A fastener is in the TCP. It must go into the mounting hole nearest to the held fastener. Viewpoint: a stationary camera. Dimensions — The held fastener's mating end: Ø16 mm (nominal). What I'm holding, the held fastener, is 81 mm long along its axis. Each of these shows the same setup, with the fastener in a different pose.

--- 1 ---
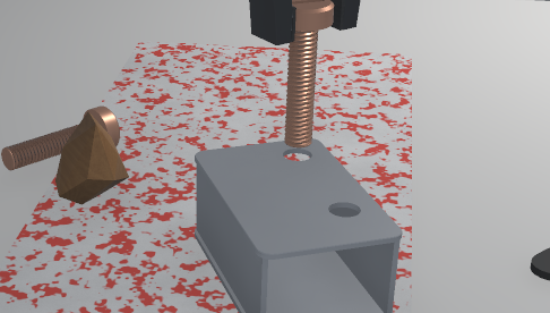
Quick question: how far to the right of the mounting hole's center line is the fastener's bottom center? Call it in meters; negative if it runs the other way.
0.000

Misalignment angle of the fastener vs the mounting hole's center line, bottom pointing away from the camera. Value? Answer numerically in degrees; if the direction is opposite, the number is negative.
0

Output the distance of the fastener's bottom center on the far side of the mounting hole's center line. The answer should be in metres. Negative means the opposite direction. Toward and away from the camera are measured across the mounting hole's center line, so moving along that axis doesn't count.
0.000

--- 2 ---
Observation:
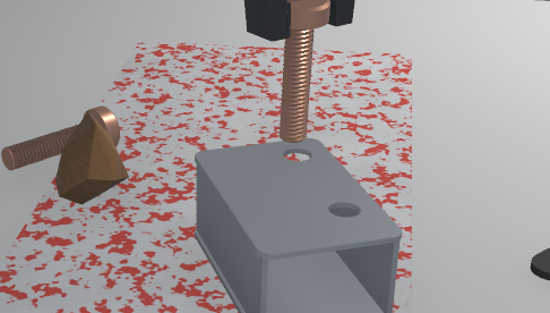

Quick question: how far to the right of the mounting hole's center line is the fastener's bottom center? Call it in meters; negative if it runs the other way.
-0.003

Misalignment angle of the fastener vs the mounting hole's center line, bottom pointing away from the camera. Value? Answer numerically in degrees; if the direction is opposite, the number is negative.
3

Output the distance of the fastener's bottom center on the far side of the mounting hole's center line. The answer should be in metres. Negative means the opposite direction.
0.003

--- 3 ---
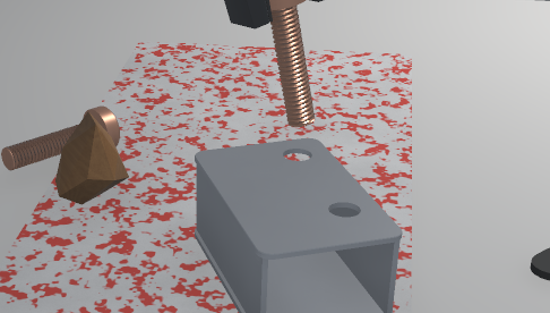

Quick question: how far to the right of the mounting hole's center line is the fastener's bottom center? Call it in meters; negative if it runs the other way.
0.001

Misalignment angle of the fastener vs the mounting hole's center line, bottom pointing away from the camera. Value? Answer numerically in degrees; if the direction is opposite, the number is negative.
0

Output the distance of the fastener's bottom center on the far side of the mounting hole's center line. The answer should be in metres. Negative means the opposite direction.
0.001

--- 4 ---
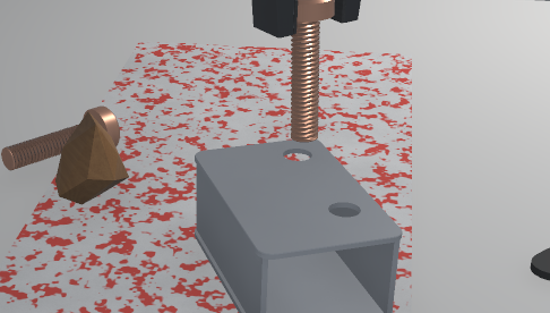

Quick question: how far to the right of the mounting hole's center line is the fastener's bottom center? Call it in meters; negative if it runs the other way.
0.003

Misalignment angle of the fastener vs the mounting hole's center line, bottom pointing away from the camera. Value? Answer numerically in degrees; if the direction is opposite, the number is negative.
-3

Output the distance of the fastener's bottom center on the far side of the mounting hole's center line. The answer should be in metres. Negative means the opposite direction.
0.001

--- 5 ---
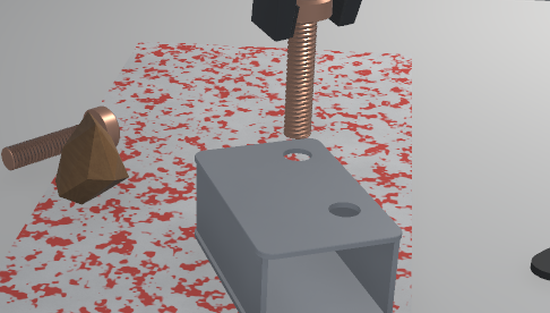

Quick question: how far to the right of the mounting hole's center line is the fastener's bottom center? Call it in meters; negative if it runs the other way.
-0.001

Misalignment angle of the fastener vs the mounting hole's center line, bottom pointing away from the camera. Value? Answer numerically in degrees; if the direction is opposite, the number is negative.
0

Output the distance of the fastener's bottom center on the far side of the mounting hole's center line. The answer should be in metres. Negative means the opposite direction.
0.004

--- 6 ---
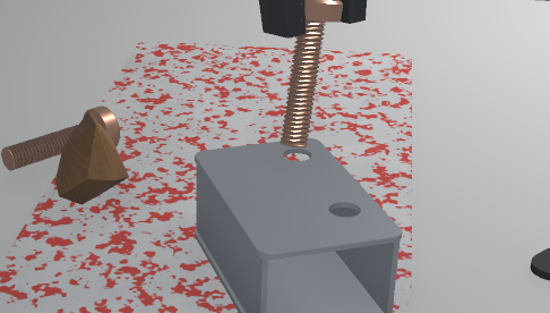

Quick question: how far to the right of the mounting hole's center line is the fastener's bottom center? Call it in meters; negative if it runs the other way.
-0.003

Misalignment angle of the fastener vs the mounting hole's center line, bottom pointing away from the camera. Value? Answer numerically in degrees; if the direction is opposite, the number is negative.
-14

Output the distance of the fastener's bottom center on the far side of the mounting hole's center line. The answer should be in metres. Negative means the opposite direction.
-0.004

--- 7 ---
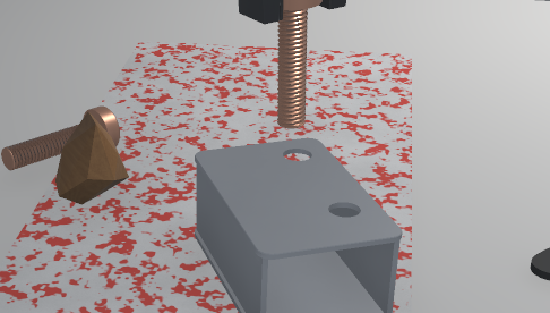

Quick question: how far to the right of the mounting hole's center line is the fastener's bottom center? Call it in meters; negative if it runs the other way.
-0.004

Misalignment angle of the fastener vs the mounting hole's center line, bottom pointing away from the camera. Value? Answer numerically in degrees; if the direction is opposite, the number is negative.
1

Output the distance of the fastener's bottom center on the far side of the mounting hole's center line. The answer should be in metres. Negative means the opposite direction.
-0.003

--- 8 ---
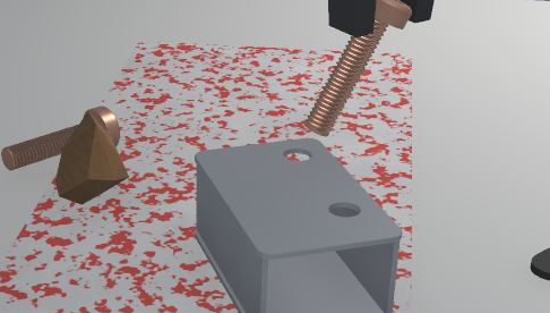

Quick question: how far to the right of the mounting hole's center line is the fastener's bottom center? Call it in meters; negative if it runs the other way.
0.009

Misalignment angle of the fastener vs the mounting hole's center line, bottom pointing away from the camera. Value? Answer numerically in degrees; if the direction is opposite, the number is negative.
-9

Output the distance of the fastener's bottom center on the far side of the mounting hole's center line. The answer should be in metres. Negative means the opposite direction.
-0.002
